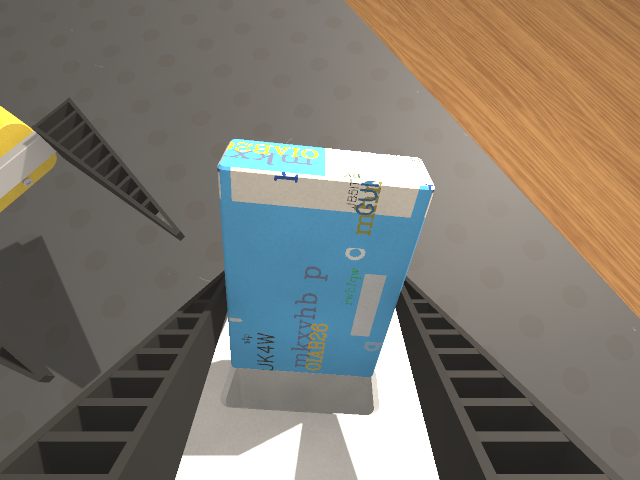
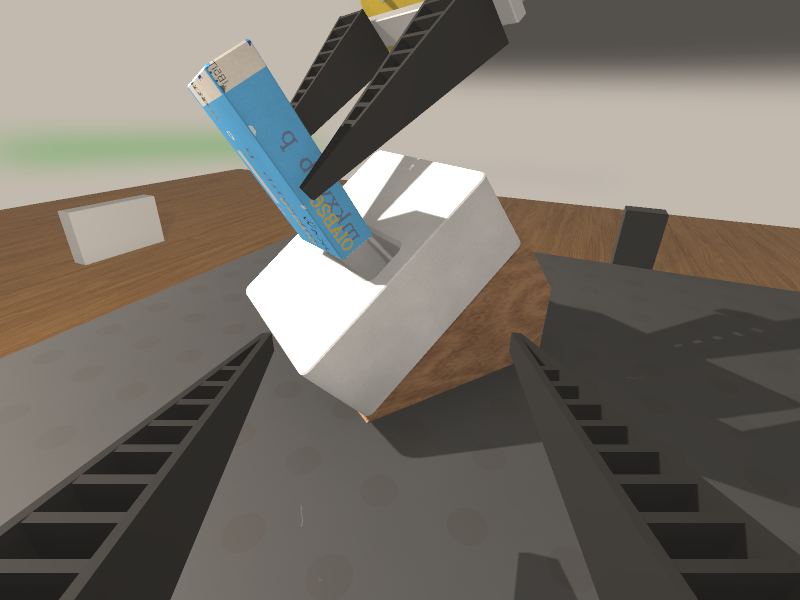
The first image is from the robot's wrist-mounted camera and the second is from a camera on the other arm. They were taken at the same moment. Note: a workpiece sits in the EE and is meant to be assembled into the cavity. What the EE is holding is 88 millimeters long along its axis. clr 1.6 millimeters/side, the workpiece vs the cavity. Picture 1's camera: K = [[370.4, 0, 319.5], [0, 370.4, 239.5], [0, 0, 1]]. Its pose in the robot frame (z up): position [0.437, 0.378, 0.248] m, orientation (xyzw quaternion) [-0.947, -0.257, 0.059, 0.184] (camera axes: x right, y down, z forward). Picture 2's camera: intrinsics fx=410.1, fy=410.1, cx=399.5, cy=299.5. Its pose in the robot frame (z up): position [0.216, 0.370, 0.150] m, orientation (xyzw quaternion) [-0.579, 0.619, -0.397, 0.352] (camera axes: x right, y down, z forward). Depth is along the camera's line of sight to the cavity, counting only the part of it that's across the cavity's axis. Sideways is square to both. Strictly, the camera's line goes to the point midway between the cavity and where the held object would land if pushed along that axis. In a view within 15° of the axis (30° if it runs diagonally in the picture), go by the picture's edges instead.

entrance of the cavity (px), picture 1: [301, 384]
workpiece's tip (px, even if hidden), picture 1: [303, 353]
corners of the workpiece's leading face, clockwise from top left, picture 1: [240, 331], [367, 340], [371, 376], [232, 367]
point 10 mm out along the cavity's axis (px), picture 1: [301, 367]
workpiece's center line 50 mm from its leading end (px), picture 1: [315, 263]
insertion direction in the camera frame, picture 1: [-0.02, 0.88, 0.47]
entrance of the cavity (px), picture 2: [356, 245]
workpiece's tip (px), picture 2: [334, 237]
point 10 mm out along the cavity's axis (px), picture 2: [345, 233]
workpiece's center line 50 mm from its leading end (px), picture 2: [273, 150]
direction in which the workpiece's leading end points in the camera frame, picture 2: [0.46, 0.70, 0.55]
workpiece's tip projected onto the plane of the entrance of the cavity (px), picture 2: [349, 252]
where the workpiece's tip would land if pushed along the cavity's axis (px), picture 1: [303, 374]
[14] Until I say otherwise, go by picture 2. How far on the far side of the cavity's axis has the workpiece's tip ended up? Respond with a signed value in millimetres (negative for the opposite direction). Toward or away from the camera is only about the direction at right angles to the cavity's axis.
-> -0.2
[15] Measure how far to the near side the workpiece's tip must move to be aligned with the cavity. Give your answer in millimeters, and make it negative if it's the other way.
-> -0.2
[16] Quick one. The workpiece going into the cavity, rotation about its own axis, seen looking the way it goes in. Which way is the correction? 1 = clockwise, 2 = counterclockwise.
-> 1
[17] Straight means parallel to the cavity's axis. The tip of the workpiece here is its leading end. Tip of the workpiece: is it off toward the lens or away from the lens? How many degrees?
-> Toward the lens, 6°
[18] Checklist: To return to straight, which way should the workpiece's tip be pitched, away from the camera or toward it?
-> The tip should be pitched 6° away from the camera.
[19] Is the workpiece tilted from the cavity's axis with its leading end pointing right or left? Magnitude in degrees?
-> left, 8 deg
